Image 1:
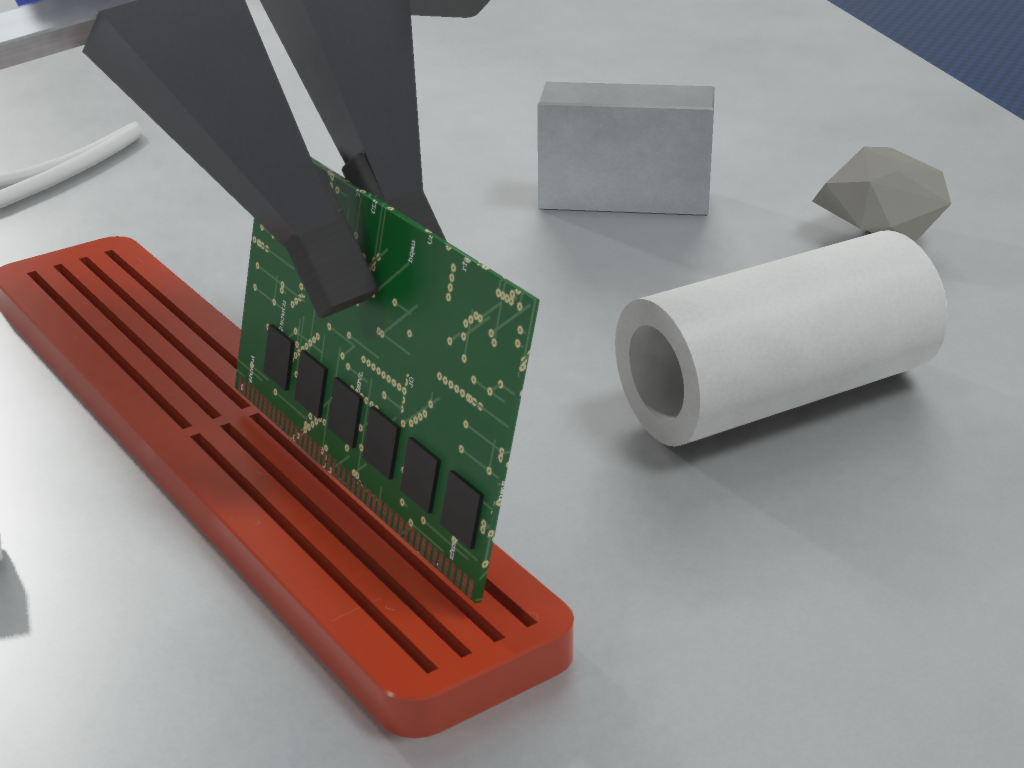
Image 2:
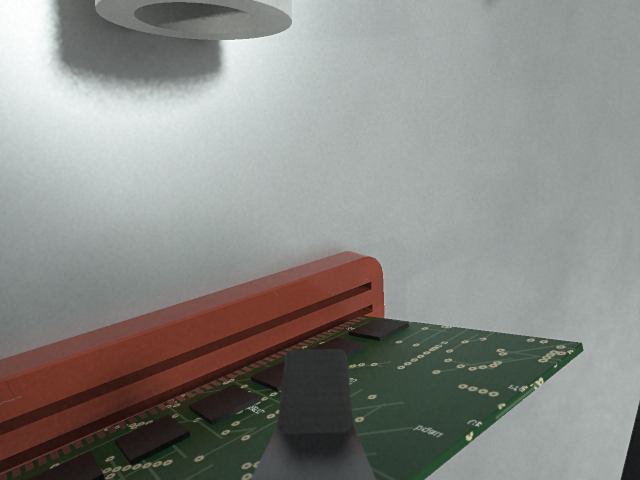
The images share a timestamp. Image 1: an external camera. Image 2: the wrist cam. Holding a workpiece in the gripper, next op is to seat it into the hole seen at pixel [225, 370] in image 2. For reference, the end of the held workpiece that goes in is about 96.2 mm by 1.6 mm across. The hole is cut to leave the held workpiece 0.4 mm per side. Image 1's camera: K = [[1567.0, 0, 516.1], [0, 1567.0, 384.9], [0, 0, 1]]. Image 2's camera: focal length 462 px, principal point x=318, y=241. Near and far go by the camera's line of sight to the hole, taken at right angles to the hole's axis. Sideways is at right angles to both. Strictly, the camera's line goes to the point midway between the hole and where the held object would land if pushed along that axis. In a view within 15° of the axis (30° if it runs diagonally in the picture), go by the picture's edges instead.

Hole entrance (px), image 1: x=363, y=514
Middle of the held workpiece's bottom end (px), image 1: x=345, y=484
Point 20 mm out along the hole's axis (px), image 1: x=357, y=431
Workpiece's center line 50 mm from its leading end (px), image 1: x=379, y=254
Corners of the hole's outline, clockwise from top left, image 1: x=252, y=419, x=262, y=415, x=500, y=632, x=489, y=637
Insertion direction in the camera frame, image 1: [0.01, 0.86, 0.51]
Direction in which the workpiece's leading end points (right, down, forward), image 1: [-0.17, 0.91, 0.38]
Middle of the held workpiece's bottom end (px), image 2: x=203, y=388
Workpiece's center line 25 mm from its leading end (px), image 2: x=256, y=417
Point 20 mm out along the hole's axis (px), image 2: x=270, y=408
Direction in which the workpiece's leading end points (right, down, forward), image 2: [-0.58, 0.05, 0.81]
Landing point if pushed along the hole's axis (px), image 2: x=197, y=382
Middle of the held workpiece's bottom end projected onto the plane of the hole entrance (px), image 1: x=346, y=498
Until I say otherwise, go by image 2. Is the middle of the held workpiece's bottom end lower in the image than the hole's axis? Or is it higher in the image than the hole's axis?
Lower
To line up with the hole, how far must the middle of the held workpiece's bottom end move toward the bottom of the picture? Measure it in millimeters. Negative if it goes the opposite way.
-6.0
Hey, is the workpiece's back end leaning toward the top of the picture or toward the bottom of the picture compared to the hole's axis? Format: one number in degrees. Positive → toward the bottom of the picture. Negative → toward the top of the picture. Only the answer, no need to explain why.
-7
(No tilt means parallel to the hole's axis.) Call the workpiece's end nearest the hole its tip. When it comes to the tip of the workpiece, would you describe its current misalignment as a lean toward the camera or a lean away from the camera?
Away
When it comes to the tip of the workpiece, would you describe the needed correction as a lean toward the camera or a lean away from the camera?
Toward
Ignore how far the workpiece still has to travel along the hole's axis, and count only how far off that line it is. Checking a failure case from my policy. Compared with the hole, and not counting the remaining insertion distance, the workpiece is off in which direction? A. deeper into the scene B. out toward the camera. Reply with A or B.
B
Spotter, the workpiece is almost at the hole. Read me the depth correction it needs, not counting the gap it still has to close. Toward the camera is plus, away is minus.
-3.8 mm
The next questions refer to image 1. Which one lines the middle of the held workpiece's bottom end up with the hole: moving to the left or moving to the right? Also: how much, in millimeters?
Right, 3.2 mm
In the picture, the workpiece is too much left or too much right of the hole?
Too much left
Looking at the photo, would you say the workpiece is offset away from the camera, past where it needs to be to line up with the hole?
Yes
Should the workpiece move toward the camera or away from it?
toward
